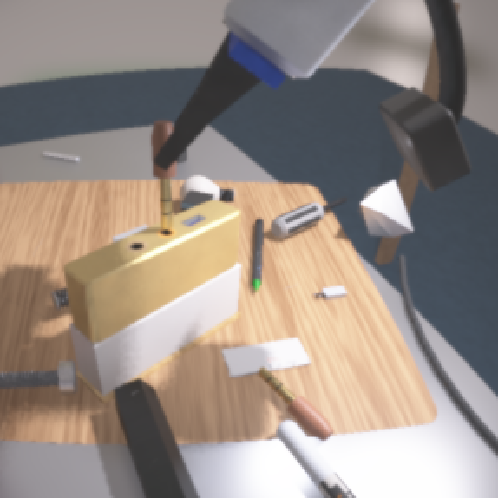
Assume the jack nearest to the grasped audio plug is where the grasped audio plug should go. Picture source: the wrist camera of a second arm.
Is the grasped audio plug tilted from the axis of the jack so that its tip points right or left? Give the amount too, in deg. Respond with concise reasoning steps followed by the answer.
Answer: Tip at (166, 227)
50 mm back along its center line: (163, 136)
If it were straight, that would be at (164, 138)
The difference has a component of 1.1 px left
At about 2.05 px/mm, that's 1.1 / 2.05 = 0.5 mm
Its tail end leans asin(0.5 / 50) = 1° that way, so its tip points right
=> Right, 1°
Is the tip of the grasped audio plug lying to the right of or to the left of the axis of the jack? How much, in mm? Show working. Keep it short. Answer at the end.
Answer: Tip at (166, 227), jack at (166, 232)
Gap along the axis ≈ 1.3 mm
Pushed straight in, it lands at (166, 229)
Its miss has a component of 0.3 px right
Scale that way ≈ 1.88 px/mm
Offset = 0.3 / 1.88 = 0.2 mm
=> Right, 0.2 mm
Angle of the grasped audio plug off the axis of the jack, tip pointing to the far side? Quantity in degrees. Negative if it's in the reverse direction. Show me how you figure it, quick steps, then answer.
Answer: If it were straight, the grasped audio plug would be seen about 61° from end-on
It's seen about 64° from end-on
Its tail end leans 64 - 61 = 3° to the far side, so its tip points to the near side
=> -3
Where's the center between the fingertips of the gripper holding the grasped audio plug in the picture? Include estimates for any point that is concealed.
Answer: (162, 158)
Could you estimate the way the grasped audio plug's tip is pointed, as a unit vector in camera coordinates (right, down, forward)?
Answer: [0.04, 0.84, 0.53]
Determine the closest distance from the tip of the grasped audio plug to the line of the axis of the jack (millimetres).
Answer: 3.0 mm
